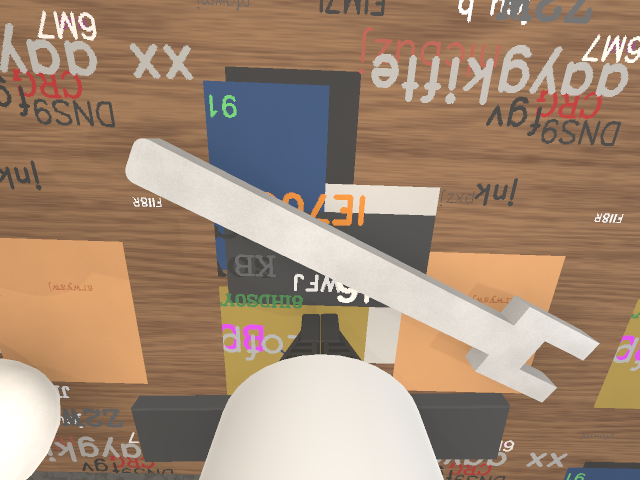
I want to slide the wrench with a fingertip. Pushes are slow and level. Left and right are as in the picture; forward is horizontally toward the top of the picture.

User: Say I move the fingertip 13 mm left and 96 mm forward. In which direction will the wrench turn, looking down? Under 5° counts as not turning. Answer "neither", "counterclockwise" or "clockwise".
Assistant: clockwise

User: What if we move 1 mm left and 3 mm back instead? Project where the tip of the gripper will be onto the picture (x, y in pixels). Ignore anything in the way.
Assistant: (318, 326)
